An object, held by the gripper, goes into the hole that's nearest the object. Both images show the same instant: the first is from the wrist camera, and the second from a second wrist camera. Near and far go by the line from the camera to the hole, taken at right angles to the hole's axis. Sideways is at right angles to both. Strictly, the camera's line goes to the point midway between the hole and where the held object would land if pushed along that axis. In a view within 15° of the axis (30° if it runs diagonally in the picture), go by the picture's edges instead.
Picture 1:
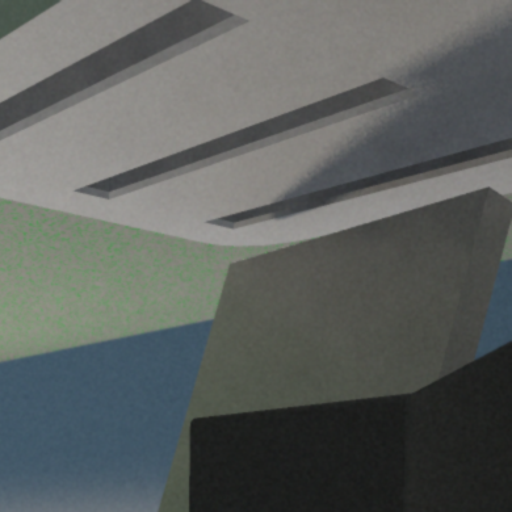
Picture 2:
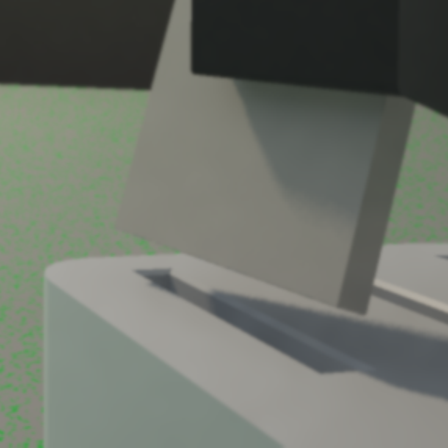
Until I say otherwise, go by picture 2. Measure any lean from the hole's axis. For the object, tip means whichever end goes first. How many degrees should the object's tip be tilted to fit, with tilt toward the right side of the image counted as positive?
13°

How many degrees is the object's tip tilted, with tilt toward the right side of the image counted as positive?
-13°

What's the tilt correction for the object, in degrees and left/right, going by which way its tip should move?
13° right

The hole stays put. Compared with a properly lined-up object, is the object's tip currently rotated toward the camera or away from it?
The tip is rotated 12° toward the camera.

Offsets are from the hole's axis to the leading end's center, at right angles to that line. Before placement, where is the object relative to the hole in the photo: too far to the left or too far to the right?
It's too far to the left.

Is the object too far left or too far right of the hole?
left
